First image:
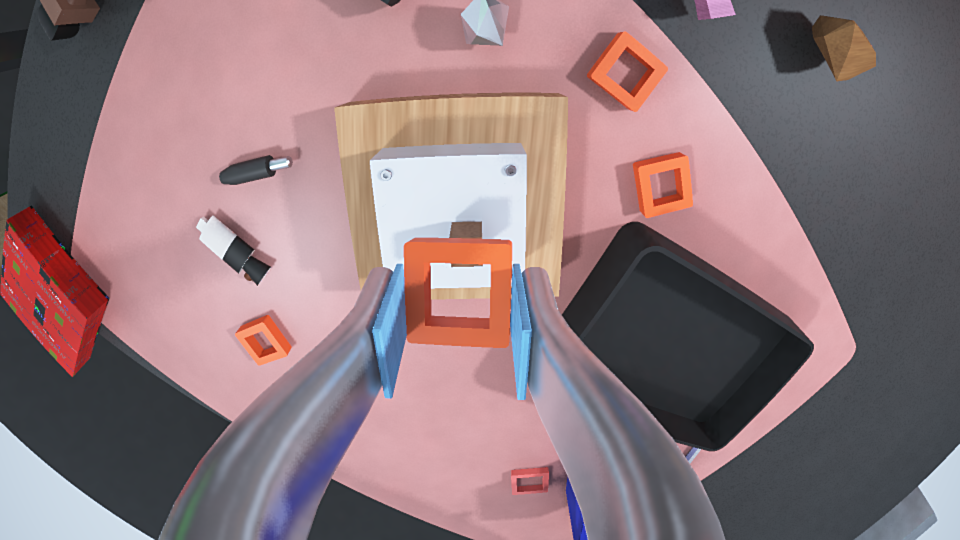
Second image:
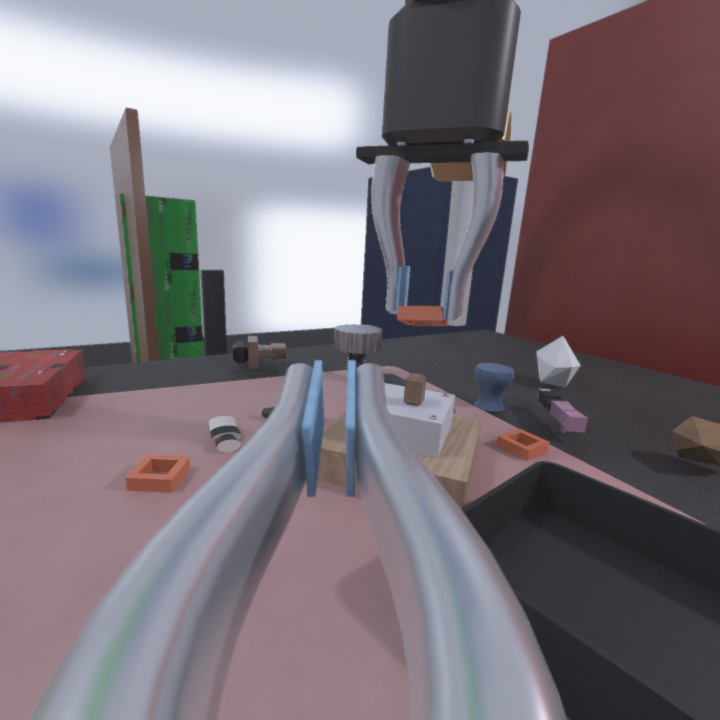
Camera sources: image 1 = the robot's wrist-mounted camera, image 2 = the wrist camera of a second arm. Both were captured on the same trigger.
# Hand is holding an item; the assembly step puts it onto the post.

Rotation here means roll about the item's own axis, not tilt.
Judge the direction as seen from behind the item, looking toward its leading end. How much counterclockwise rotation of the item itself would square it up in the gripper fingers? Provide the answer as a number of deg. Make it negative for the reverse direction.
1
